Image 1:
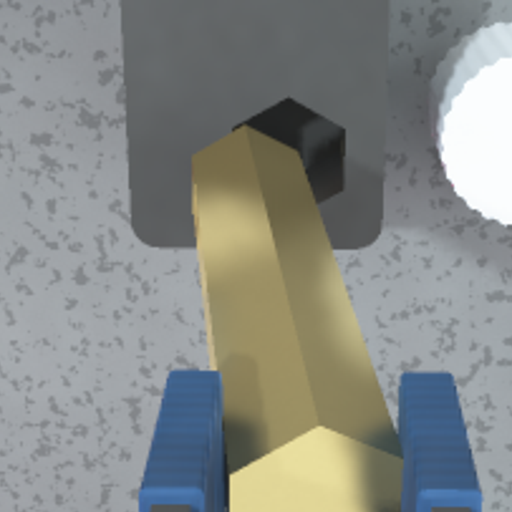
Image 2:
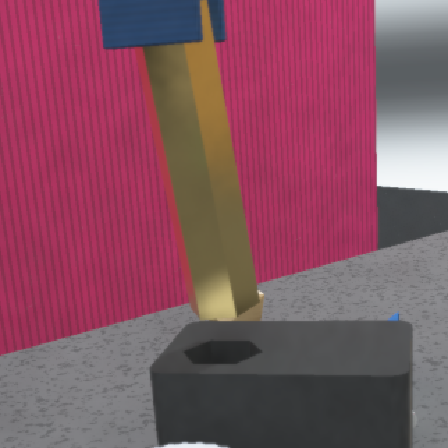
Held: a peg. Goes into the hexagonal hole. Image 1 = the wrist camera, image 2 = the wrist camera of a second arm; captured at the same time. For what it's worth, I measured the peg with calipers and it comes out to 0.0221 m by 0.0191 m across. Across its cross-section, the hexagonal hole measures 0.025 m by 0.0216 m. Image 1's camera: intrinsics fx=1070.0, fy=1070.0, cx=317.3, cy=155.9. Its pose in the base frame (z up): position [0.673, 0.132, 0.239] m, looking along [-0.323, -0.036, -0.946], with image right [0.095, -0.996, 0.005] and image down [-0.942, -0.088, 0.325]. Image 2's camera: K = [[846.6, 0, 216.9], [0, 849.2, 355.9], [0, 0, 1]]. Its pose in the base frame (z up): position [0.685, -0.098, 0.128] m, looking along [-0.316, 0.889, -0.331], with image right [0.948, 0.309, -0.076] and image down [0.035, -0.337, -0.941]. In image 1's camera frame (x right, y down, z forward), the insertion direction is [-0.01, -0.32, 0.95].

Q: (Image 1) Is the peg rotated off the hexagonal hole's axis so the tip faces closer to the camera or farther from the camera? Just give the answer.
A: closer

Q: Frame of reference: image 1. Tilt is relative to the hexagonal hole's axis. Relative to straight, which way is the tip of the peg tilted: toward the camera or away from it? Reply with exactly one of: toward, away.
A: toward

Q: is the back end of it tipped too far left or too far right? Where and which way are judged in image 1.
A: right

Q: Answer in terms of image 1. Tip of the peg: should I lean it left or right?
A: Right.
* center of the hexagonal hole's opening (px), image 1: (288, 159)
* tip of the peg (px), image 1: (245, 181)
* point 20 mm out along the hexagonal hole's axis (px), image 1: (286, 197)
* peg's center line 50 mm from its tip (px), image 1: (278, 330)
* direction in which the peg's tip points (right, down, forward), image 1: [-0.15, -0.39, 0.91]
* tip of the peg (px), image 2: (224, 305)
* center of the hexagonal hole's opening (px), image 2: (222, 351)
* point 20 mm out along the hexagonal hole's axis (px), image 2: (217, 287)
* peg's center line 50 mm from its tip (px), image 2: (192, 142)
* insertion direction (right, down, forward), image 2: [0.08, 0.94, 0.33]
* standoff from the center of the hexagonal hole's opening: 12 mm
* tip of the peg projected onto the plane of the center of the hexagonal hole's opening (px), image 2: (227, 343)
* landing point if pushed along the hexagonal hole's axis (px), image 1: (249, 159)
